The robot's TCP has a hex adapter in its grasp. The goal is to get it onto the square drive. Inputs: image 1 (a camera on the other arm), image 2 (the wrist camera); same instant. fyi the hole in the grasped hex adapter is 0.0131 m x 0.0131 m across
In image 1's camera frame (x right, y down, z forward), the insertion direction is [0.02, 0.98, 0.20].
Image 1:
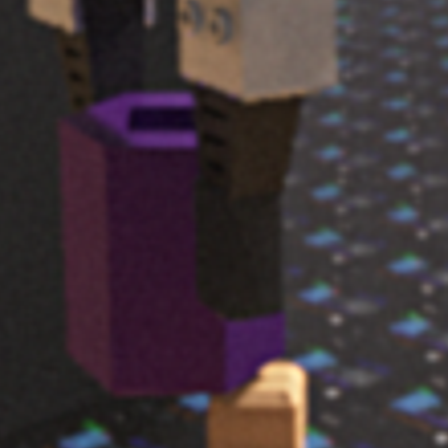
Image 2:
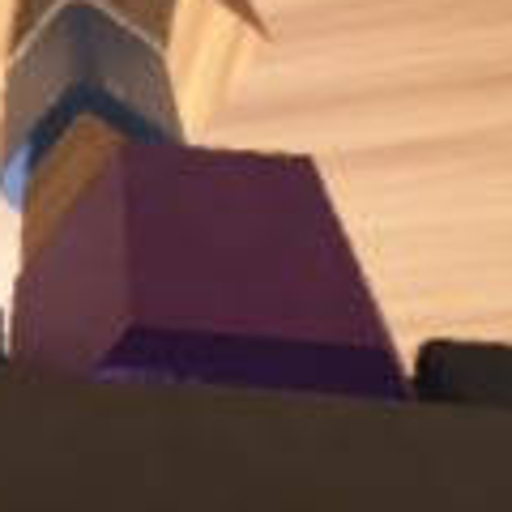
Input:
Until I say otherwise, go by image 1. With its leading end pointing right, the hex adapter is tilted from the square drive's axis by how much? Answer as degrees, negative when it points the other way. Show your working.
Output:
Leading end at (176, 355)
30 mm back along its center line: (171, 153)
If it were straight, that would be at (170, 151)
The difference has a component of 1.2 px right
At about 7.21 px/mm, that's 1.2 / 7.21 = 0.2 mm
Its back end leans asin(0.2 / 30) = 0° that way
Answer: 0
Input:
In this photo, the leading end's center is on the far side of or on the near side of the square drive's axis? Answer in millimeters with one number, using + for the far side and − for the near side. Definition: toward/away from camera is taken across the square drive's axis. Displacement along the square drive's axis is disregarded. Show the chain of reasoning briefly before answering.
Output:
Image 1: leading end at (176, 355), square drive at (255, 376)
Image 2: leading end at (195, 293), square drive at (110, 370)
Let g be the gap along the axis, d the offset away from image 1's camera, and s the offset to the right in image 1
s ≈ -11.2 mm
In image 1 it looks 3.0 mm out along the axis: 0.93 g + 0.38 d + 0.01 s = 3.0
In image 2 it looks 7.7 mm across the axis (right is positive): 0.8 d - 0.6 s = 7.7
Solving: g = 2.8 mm, d = 1.2 mm
Answer: 1.2
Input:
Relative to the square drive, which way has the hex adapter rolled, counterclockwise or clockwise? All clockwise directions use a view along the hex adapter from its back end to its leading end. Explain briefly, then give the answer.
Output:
Across its leading end, its midline runs from (74, 355) to (278, 356)
Matched to the square drive, that would run from (75, 352) to (278, 358)
So it's rolled about 3° counterclockwise
Answer: Counterclockwise
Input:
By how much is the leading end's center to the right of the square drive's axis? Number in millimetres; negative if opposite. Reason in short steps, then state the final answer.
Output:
Leading end at (176, 355), square drive at (255, 376)
Gap along the axis ≈ 2.9 mm
Pushed straight on, it lands at (176, 374)
Its miss has a component of 79.0 px left
Scale that way ≈ 7.03 px/mm
Offset = 79.0 / 7.03 = 11.2 mm
Answer: -11.2
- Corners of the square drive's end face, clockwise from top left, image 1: (222, 361), (295, 363), (290, 391), (215, 389)
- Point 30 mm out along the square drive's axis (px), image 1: (252, 172)
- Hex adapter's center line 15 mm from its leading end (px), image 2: (207, 376)
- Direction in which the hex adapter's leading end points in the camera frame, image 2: [0.13, -0.37, 0.92]
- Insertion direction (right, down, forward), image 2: [0.10, -0.38, 0.92]
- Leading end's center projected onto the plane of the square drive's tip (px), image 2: (192, 279)
